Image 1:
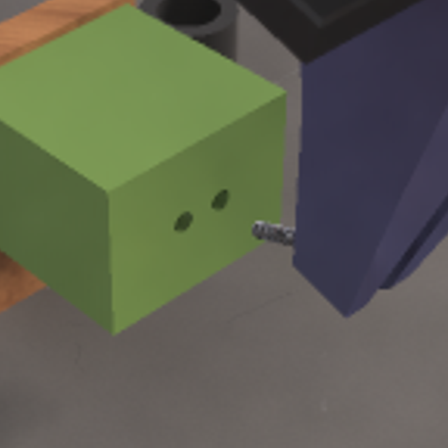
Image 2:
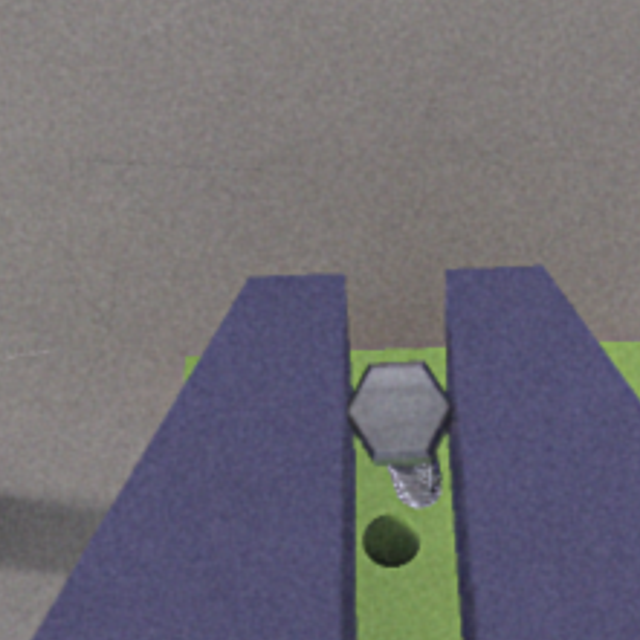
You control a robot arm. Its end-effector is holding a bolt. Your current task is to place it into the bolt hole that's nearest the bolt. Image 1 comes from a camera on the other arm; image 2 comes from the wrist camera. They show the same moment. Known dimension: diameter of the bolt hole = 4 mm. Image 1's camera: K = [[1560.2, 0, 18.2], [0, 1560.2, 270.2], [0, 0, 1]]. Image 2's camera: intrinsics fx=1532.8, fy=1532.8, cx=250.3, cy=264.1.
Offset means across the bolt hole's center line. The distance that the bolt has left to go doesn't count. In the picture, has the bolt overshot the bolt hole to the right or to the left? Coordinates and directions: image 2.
It has overshot to the right.

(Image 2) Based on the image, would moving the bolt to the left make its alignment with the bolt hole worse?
No

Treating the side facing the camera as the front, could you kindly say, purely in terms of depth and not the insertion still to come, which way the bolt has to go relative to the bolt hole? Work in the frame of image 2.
Toward the back

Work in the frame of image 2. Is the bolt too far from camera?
No

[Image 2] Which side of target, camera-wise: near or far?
Near.

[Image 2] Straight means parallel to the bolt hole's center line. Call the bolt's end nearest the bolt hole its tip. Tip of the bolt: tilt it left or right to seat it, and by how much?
Left by 2°

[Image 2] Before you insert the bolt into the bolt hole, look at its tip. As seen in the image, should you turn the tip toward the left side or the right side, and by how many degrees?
The left side, 2 degrees

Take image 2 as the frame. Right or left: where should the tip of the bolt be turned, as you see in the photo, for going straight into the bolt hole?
left

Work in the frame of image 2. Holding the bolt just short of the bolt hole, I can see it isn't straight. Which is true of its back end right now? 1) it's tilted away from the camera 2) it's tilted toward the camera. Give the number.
2

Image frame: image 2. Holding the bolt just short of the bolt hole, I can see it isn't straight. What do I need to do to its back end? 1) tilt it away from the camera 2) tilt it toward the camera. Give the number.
1

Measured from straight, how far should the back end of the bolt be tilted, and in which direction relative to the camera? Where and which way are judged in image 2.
18°, away from the camera
